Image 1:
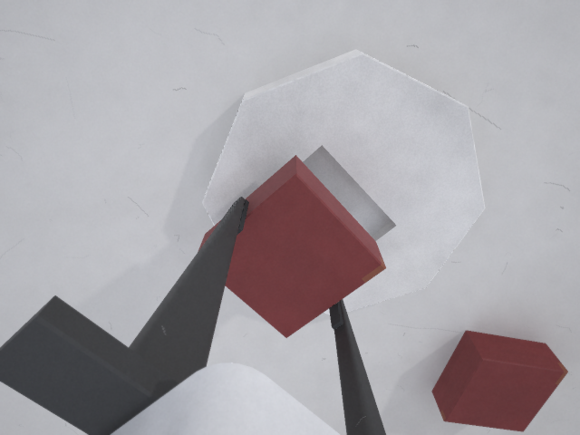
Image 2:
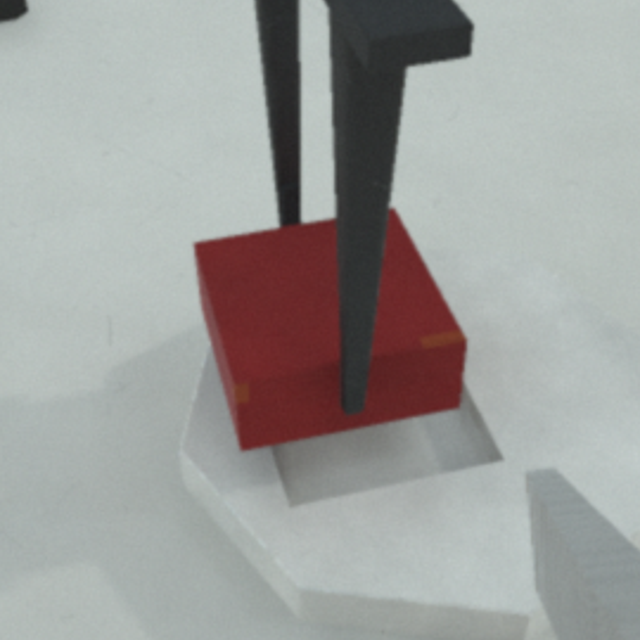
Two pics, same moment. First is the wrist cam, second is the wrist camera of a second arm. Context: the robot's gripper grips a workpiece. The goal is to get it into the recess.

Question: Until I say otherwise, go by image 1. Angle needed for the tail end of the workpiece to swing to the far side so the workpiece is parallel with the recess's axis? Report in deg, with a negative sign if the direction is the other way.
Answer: 2
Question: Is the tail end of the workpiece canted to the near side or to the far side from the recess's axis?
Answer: Near side
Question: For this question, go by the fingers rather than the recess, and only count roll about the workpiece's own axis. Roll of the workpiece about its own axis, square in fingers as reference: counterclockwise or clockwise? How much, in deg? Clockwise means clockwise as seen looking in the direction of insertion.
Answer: 0 degrees
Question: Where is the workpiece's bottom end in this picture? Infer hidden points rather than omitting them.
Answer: (290, 237)
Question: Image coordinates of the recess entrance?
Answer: (316, 224)
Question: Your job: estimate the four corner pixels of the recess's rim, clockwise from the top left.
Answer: (234, 222), (321, 145), (396, 225), (311, 289)
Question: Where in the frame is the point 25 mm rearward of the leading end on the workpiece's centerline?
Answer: (291, 264)
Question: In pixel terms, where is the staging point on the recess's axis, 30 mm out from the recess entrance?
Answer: (322, 256)
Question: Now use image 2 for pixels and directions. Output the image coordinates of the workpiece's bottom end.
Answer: (322, 357)
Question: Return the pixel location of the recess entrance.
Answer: (364, 402)
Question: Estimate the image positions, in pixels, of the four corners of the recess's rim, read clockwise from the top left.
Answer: (240, 351), (428, 314), (504, 460), (289, 507)
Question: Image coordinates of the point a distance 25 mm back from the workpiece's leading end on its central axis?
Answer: (321, 286)
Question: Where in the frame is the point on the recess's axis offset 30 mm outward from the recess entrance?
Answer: (368, 325)
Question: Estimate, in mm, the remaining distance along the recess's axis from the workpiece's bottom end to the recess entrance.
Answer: 12 mm
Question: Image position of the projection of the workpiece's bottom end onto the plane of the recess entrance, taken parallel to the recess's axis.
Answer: (322, 387)
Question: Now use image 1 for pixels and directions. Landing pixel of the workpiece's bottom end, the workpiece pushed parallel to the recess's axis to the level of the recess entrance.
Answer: (290, 224)
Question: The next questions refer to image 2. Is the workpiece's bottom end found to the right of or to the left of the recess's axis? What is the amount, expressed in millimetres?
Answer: Left, 12 mm
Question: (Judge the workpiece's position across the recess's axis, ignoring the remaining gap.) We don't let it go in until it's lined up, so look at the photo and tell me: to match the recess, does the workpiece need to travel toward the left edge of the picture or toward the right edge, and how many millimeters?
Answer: Toward the right edge, 12 mm
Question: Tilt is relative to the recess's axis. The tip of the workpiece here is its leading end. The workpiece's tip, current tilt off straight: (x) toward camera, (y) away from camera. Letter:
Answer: x
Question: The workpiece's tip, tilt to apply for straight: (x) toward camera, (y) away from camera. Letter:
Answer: y
